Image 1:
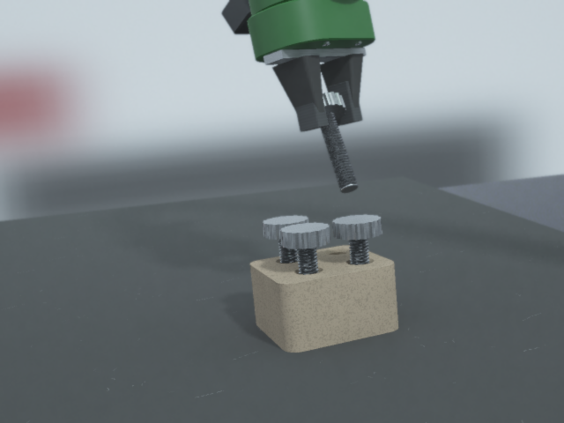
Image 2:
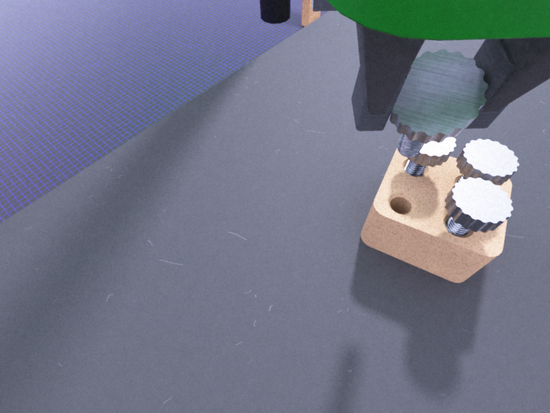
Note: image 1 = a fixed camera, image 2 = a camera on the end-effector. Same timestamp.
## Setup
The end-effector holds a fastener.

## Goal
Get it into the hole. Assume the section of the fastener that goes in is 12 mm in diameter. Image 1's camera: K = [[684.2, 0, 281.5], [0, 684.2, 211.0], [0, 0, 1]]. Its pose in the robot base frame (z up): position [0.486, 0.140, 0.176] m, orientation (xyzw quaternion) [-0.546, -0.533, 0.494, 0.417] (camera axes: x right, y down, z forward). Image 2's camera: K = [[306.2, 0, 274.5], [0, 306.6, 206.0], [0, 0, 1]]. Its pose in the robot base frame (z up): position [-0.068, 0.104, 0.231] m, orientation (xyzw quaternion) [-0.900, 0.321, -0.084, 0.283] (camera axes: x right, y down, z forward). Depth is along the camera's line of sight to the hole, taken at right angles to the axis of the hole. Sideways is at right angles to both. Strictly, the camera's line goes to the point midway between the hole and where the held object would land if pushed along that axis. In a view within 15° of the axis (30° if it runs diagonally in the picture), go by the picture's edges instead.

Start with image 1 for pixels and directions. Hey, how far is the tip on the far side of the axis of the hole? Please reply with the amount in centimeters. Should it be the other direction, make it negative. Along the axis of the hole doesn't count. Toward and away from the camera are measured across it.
0.0
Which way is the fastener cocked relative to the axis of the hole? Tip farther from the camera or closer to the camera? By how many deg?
30° closer
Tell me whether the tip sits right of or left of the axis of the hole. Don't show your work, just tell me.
Right
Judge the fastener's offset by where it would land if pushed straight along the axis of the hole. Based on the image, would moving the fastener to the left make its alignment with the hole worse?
No
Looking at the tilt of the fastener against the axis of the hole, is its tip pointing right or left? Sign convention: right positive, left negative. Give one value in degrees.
12
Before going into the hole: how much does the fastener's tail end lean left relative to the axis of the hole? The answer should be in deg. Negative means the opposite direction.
12
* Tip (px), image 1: (349, 189)
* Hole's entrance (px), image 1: (337, 251)
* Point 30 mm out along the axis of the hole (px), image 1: (333, 205)
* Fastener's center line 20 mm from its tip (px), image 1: (340, 161)
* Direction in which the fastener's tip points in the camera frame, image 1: [0.26, 0.90, -0.36]
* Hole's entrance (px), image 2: (401, 203)
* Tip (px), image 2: (408, 146)
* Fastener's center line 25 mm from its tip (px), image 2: (416, 130)
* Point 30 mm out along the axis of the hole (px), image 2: (419, 171)
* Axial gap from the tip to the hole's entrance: 4.0 cm
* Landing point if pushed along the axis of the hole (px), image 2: (388, 192)
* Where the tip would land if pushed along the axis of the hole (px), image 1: (354, 250)
